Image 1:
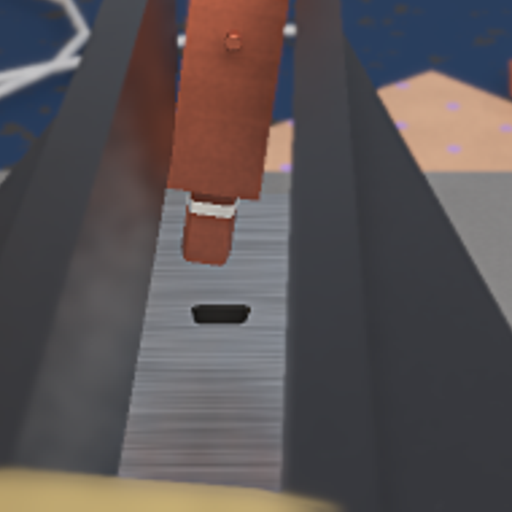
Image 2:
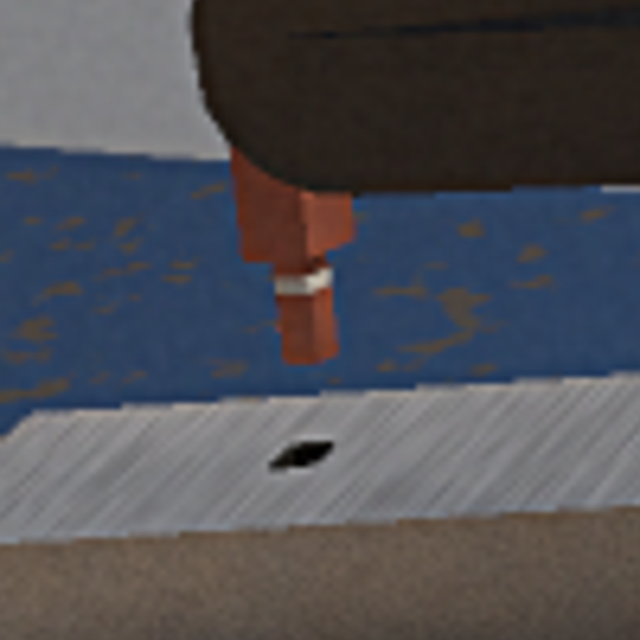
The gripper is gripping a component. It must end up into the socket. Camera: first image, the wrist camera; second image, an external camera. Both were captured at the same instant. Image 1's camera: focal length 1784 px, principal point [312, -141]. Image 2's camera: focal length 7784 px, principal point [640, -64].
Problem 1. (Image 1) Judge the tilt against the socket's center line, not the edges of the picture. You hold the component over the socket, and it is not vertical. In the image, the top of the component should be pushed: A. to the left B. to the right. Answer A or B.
A

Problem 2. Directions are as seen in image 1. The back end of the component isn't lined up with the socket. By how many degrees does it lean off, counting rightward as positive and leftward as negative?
+8°

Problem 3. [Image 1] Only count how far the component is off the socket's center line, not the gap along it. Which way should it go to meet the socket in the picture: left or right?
Right

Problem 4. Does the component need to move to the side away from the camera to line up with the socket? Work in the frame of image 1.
Yes
